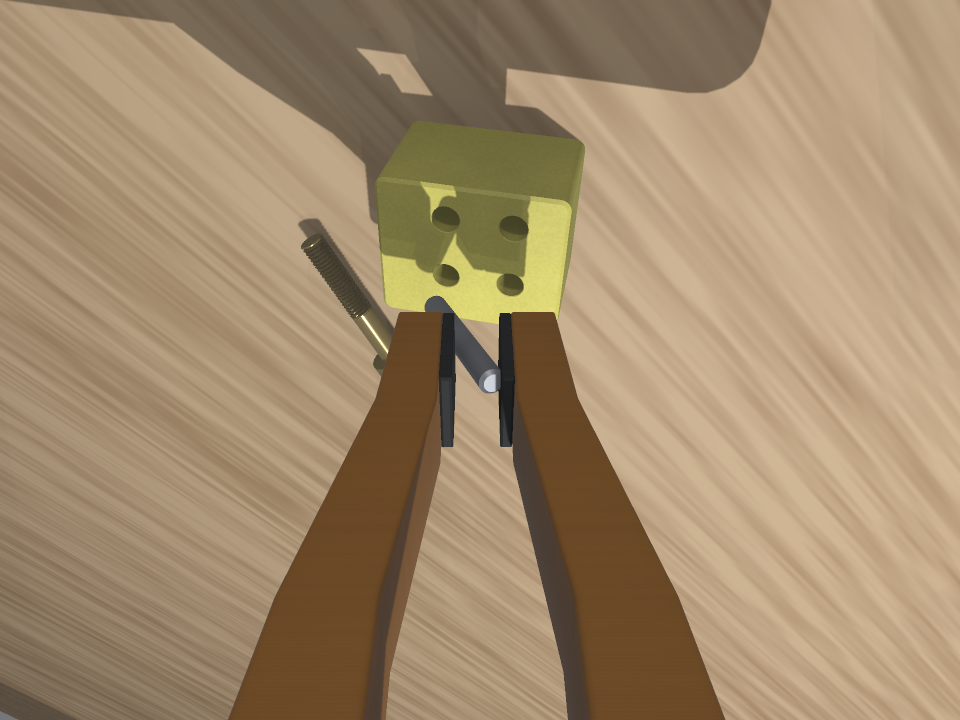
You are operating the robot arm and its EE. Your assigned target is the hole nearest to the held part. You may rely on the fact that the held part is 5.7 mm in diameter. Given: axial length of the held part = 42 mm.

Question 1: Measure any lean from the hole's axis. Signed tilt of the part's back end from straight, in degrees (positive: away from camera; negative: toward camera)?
-26.2°

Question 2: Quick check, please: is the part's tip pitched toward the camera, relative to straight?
No

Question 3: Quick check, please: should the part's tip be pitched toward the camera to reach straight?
Yes

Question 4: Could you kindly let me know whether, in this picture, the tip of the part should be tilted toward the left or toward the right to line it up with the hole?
The tip should be tilted toward the right.

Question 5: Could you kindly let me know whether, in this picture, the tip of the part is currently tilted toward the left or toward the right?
The tip is tilted toward the left.
